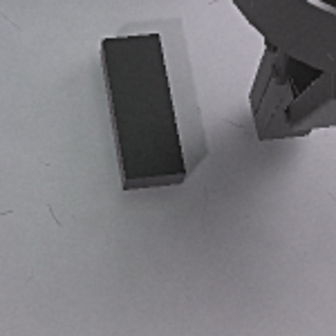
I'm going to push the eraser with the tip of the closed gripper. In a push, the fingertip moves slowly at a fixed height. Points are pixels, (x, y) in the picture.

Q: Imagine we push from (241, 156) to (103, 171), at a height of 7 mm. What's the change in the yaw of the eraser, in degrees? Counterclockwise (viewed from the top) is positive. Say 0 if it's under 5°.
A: -56
